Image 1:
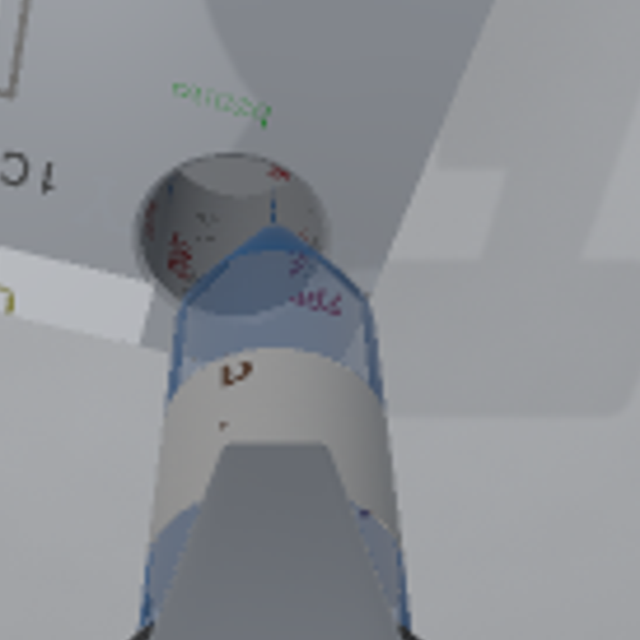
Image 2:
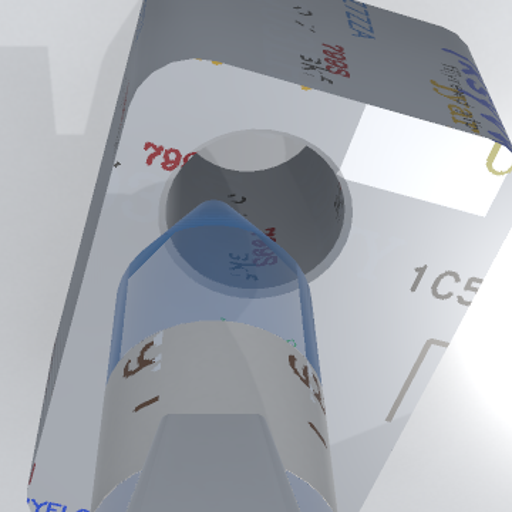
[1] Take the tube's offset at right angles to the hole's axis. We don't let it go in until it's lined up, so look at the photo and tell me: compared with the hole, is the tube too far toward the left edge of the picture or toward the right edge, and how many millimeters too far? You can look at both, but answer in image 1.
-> Toward the right edge, 5.2 mm
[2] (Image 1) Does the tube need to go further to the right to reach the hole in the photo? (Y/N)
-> N
